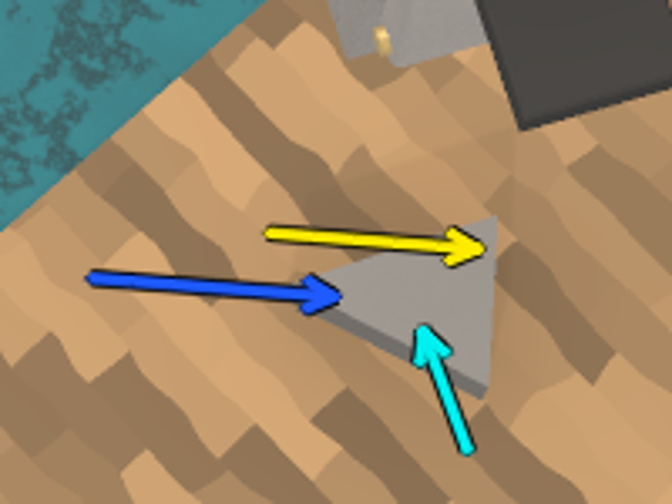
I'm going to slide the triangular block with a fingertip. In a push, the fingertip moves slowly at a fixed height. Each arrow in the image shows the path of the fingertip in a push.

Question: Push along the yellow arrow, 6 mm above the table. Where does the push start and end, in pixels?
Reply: From (269, 233) to (477, 249)

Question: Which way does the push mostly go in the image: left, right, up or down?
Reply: right

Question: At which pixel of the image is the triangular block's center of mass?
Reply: (422, 302)

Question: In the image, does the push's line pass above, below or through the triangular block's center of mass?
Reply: Above it

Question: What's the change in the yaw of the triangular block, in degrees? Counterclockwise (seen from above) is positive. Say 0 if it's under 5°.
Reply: -10
